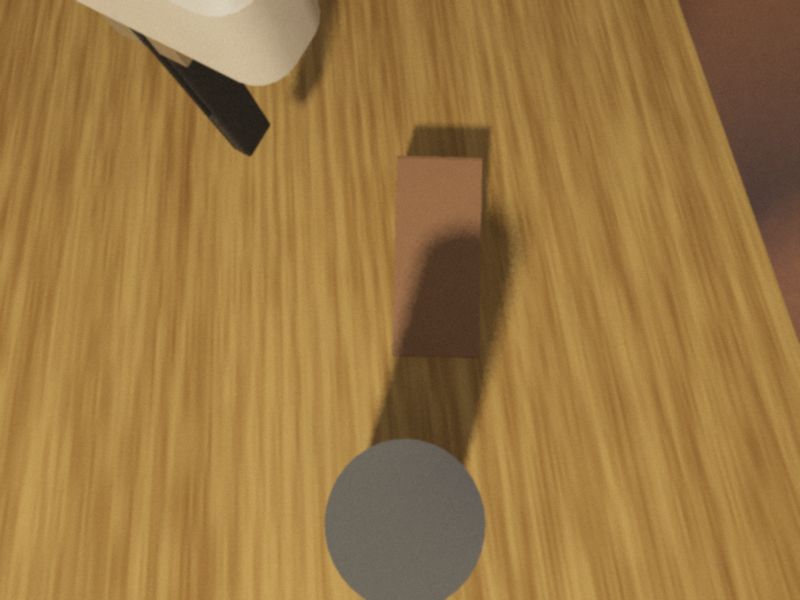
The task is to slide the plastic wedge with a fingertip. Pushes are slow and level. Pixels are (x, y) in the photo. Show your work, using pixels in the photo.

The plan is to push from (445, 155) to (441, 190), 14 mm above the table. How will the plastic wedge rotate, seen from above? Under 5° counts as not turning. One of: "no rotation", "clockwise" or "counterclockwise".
Center of mass: (436, 236)
Looking along the push, its line passes 1 mm right of the center of mass.
That leaves almost no lever to turn it.
Answer: no rotation
